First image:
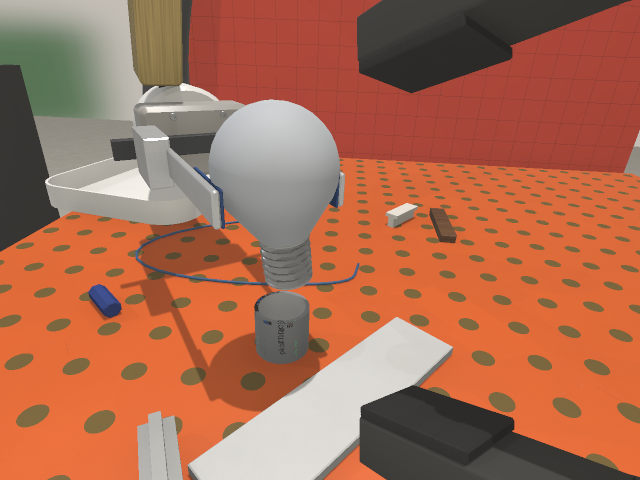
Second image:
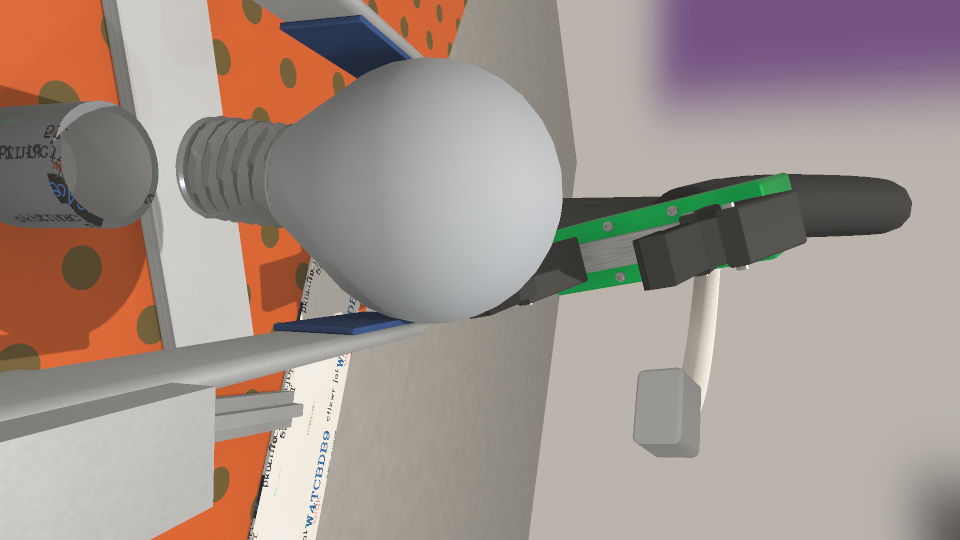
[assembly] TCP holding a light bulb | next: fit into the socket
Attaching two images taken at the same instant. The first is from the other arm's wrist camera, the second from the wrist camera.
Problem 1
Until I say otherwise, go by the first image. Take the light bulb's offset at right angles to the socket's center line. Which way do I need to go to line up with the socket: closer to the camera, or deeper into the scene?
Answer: Deeper into the scene.
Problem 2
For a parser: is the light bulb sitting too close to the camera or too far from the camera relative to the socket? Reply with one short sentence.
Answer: It is too close to the camera.
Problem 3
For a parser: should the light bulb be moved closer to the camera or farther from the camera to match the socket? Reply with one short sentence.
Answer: It should be moved farther from the camera.
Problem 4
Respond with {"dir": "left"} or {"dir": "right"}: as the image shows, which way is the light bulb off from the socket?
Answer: {"dir": "right"}
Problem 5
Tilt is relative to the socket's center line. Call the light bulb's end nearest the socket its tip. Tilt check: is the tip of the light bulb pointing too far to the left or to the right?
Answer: right
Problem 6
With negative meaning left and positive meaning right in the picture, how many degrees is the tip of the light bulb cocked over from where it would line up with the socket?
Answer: 6.1°
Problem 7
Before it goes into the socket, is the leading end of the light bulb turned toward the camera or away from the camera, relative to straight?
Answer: away
